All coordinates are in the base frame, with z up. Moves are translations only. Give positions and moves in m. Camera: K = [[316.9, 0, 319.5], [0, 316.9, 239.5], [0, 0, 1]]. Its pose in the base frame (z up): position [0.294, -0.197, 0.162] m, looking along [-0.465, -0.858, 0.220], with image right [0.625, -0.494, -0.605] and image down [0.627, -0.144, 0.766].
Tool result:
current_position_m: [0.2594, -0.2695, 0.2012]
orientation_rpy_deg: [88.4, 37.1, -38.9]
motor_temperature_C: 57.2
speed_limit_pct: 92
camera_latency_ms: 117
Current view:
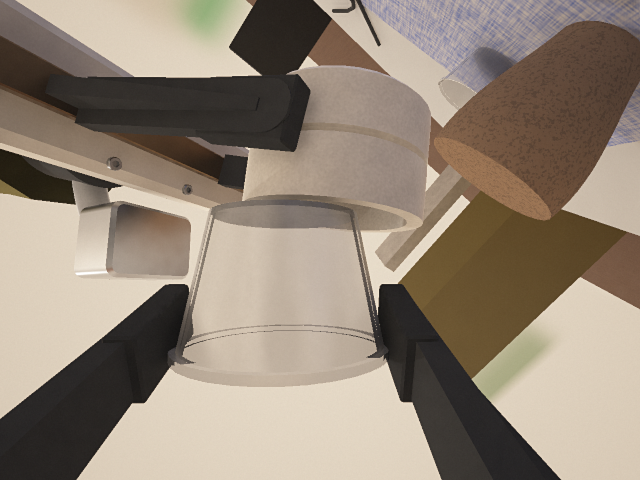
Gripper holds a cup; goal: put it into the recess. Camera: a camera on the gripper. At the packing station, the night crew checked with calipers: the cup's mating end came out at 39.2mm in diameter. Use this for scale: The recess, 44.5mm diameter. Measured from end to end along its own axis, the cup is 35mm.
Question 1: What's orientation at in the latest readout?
[88.4, 37.1, -38.9]
